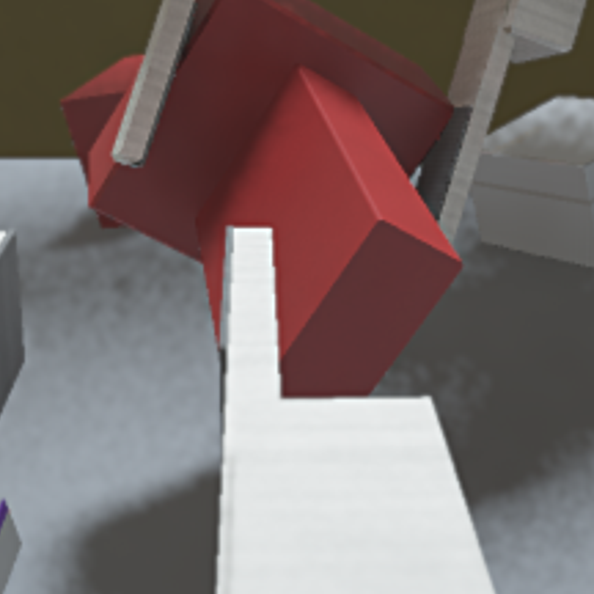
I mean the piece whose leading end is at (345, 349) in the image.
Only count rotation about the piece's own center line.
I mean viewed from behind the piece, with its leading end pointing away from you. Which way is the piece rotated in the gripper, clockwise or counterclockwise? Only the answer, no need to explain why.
Counterclockwise
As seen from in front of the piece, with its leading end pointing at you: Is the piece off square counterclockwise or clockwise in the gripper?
Clockwise
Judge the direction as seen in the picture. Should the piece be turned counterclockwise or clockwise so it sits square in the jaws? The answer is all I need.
Counterclockwise
